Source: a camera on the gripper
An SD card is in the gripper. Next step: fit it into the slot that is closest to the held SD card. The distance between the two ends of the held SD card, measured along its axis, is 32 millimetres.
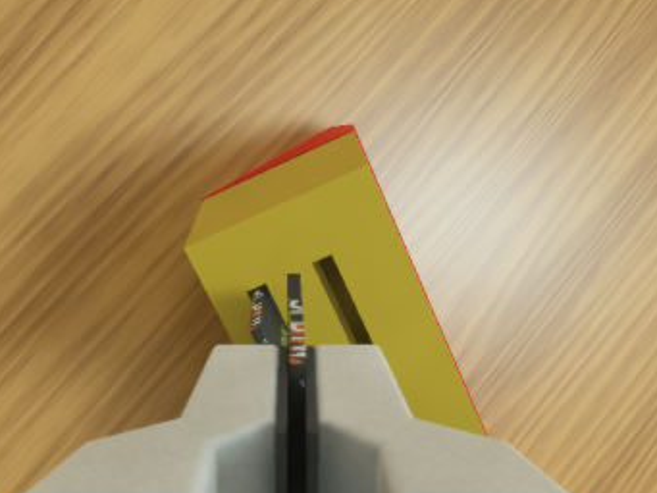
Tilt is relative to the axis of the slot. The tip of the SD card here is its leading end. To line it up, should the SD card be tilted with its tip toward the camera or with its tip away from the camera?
Tilt it 2.6° with its tip away from the camera.
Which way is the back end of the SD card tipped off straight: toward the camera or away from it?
The back end is tipped away from the camera.
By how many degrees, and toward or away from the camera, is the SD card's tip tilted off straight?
2.6 degrees, toward the camera.
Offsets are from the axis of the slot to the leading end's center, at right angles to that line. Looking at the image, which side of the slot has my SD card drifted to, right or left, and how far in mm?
Left, 10.2 mm
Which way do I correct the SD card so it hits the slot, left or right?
right
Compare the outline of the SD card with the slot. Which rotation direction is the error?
Clockwise
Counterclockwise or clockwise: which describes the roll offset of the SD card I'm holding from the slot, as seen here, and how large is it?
Clockwise, 24.7°.
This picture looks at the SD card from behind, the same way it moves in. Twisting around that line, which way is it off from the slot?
Clockwise.
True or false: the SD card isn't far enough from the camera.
True
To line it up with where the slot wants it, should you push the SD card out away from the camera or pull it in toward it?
Push out
